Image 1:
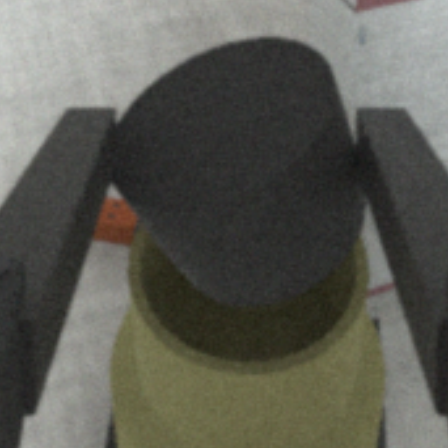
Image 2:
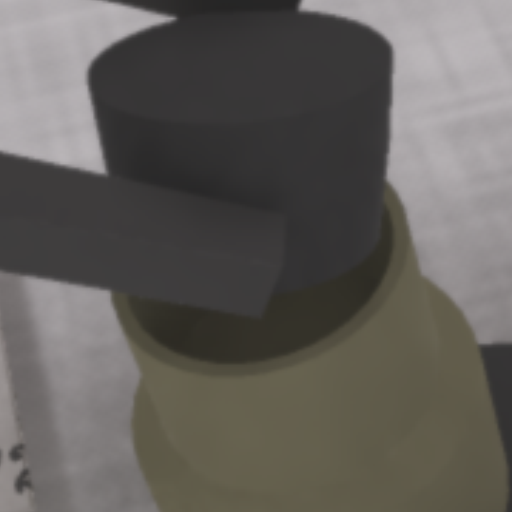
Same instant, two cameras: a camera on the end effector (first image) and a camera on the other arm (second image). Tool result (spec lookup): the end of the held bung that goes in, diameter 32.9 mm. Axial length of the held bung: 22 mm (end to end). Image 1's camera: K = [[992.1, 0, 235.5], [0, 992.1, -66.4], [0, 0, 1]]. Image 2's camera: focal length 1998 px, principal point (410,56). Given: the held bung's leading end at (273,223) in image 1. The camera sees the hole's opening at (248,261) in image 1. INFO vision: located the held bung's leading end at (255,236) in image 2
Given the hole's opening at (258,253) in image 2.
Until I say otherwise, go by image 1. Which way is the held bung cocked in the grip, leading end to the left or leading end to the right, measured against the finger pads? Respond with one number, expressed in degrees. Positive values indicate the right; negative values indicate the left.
21.4
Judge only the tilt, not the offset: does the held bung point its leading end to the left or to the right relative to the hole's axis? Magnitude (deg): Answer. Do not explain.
Right, 21.7°
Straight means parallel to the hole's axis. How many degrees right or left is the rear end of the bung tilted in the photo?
21.7° left.
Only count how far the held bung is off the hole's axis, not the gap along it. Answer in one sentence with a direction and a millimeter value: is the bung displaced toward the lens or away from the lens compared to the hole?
It is displaced 1.6 mm away from the lens.
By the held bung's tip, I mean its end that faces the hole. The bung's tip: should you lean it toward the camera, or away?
away
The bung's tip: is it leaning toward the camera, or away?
toward
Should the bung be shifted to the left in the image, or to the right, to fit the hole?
It should be shifted to the left.
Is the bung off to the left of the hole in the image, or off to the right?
It's off to the right.
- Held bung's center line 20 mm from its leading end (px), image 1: (224,127)
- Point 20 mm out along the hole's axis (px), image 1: (249,174)
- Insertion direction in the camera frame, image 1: [0.00, 0.81, 0.58]
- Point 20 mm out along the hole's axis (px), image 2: (219,139)
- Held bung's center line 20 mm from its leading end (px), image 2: (242,79)
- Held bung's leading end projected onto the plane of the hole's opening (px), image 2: (268,275)
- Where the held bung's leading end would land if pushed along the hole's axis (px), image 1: (272,253)
